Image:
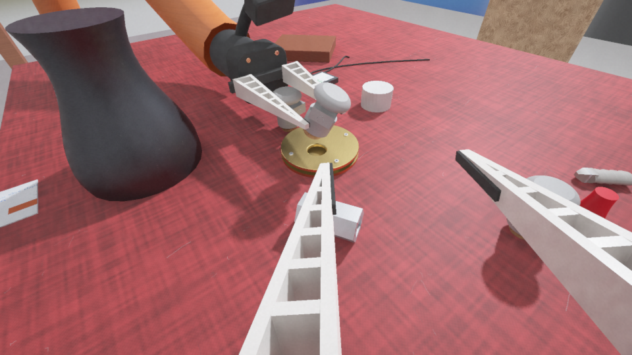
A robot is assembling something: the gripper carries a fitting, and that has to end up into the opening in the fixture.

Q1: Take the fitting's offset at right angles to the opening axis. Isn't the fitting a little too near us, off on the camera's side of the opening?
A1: Yes

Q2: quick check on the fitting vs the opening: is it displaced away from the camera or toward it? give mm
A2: toward the camera, 9.9 mm

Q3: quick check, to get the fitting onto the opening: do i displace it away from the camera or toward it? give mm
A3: away from the camera, 9.9 mm

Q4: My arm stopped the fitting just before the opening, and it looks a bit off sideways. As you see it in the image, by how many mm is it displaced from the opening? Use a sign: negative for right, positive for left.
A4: +4.0 mm

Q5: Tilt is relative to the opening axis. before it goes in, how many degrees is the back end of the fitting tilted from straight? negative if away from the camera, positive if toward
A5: +6°

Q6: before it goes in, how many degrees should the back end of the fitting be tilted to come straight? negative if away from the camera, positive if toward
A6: -6°

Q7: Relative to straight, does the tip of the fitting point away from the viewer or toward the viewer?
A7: away

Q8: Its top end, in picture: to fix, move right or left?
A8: left
